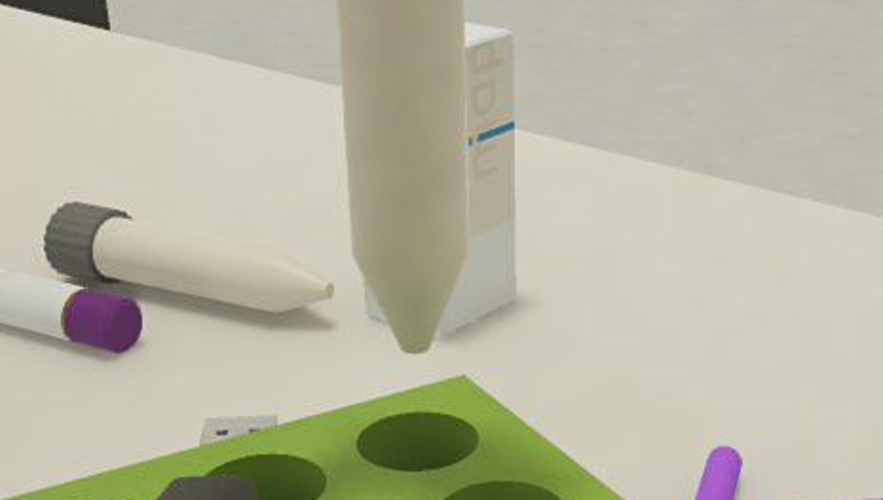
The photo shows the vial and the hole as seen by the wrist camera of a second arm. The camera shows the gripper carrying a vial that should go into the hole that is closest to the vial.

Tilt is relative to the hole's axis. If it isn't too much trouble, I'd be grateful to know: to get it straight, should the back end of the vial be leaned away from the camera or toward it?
Toward
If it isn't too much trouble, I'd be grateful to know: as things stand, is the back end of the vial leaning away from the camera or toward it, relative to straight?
Away
